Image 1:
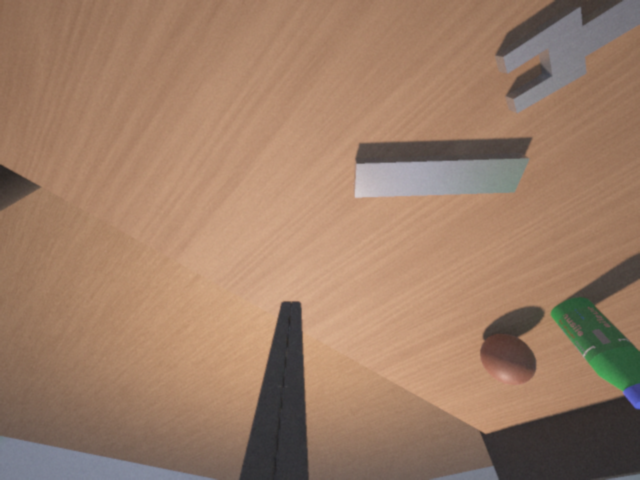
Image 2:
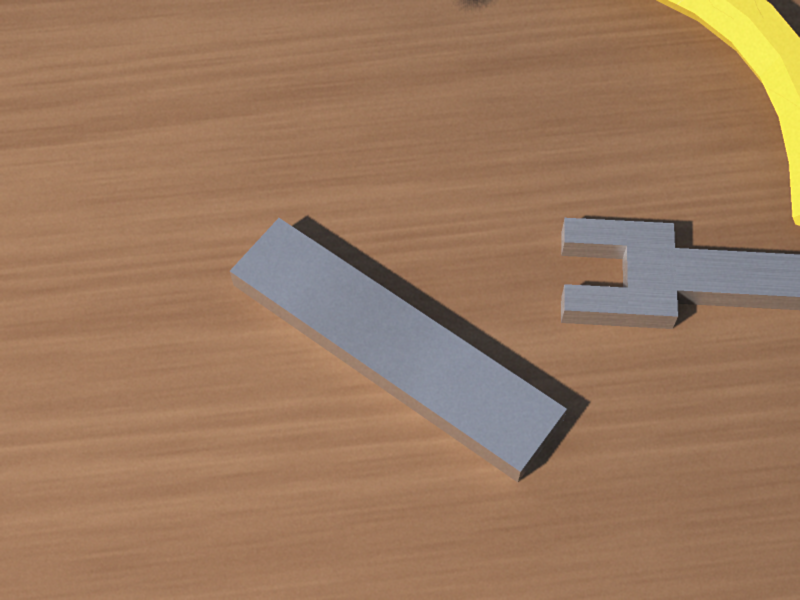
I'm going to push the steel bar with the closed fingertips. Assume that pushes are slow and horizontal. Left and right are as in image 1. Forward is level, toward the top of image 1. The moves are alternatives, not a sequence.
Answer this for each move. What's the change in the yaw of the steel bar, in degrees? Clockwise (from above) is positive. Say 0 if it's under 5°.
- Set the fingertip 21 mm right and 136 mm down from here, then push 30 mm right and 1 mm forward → 0
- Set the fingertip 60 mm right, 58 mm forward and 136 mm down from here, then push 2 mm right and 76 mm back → -27
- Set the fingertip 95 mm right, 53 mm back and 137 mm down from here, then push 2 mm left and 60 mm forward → 19
